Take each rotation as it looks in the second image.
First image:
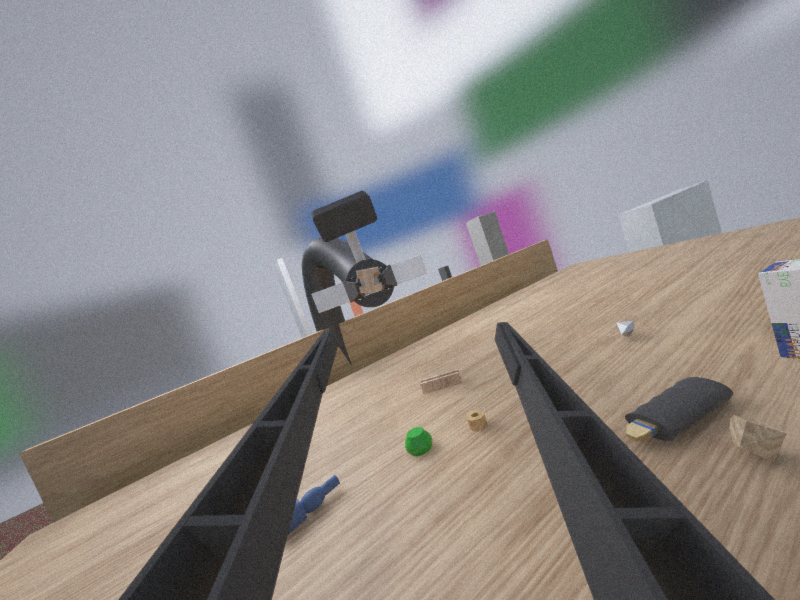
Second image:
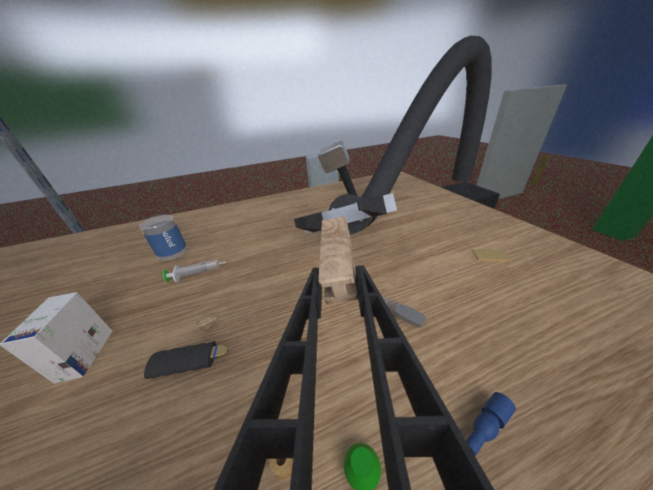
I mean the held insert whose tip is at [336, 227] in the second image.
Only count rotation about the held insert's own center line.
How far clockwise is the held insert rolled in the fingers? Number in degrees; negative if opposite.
-9
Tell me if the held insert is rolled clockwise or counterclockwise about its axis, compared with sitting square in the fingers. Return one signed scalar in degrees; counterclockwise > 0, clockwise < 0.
9
